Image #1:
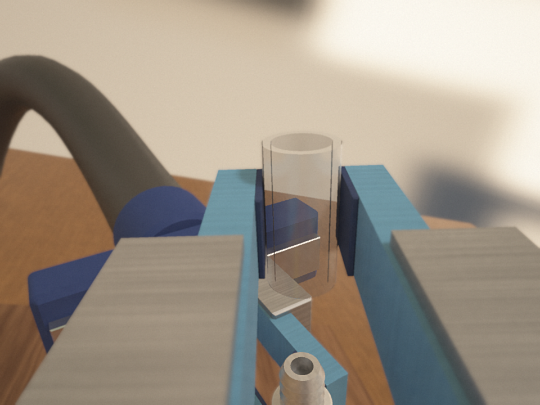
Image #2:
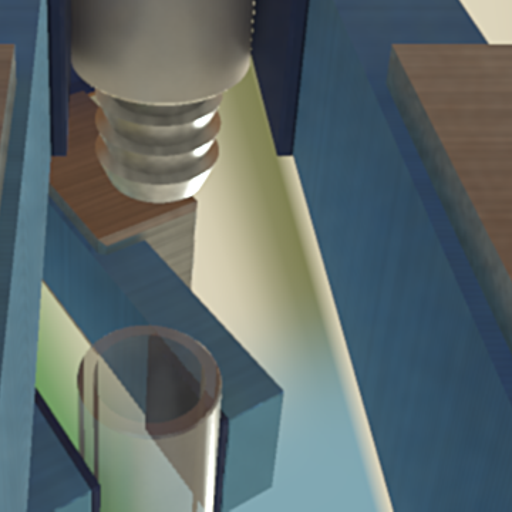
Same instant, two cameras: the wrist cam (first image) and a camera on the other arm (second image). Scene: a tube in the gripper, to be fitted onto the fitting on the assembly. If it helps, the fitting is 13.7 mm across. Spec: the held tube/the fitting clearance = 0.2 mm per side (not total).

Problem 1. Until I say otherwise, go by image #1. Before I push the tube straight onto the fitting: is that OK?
Yes. It's lined up and straight, so push it straight on.
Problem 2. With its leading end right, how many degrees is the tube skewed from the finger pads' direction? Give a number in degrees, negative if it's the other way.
0
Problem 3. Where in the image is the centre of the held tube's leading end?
[301, 277]
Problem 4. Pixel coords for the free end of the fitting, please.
[301, 365]
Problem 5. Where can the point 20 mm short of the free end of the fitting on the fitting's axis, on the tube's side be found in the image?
[301, 312]
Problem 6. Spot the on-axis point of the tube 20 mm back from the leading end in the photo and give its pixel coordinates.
[301, 209]
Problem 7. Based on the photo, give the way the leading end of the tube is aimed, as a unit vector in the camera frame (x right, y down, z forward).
[0.03, 0.91, 0.41]
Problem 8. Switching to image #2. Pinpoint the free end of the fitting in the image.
[156, 172]
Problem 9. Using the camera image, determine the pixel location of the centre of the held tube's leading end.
[149, 377]
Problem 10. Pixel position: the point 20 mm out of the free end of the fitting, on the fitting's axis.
[152, 307]
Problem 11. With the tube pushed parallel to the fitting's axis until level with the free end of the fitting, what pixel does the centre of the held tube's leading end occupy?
[155, 172]
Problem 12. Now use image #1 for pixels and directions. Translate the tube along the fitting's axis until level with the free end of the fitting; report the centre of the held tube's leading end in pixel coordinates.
[301, 365]
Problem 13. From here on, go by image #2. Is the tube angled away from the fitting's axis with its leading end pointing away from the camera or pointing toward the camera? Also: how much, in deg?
0°
